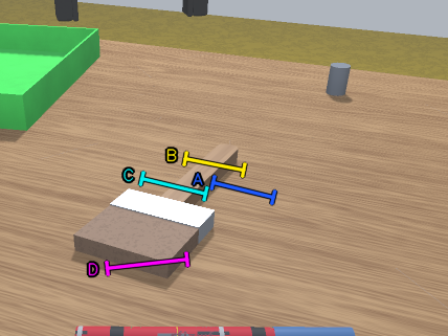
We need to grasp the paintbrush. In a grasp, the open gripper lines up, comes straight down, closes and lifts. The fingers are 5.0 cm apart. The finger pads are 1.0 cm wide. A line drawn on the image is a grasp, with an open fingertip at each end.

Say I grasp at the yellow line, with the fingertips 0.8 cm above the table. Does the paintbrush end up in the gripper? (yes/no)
yes
